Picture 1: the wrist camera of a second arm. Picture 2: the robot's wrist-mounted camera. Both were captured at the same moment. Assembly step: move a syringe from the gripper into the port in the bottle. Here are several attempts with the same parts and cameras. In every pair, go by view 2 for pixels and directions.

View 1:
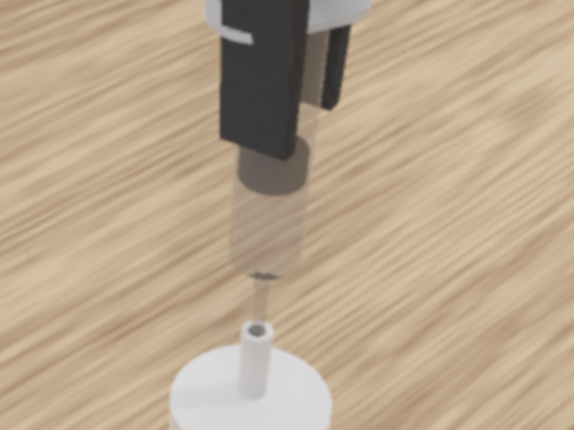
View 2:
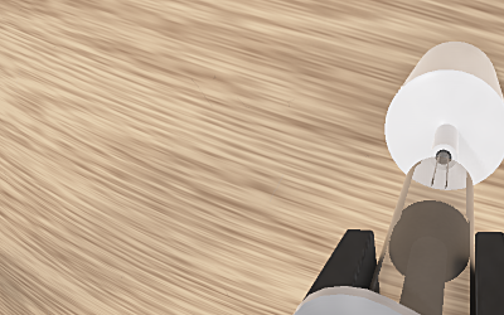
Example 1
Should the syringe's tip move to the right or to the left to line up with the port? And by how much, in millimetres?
0.0 mm
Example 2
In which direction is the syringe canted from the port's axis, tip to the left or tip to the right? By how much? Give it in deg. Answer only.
0 deg
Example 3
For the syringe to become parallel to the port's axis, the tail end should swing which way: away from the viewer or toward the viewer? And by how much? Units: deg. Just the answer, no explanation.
0 deg

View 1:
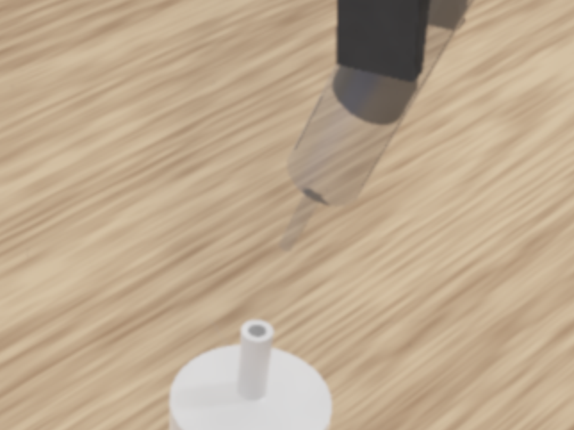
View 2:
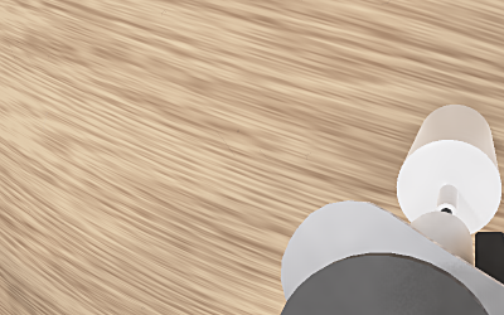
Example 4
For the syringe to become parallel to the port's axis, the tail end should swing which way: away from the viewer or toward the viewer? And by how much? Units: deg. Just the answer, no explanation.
Away, 18 deg

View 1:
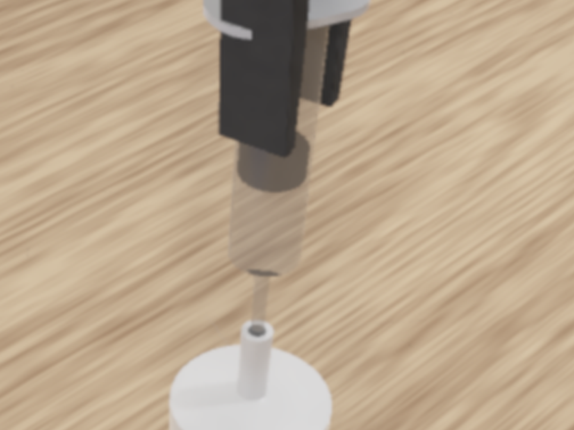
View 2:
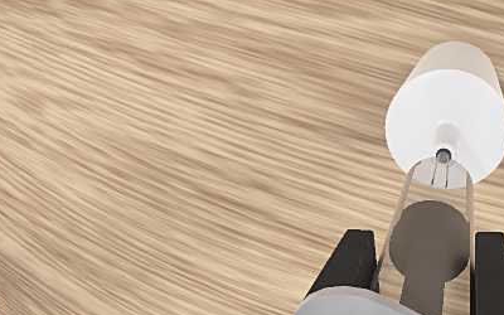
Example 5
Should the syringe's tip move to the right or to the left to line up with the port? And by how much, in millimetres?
0.0 mm
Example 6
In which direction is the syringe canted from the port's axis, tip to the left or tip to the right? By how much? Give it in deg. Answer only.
0 deg
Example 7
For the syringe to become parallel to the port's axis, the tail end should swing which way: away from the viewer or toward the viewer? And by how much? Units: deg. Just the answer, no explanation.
0 deg
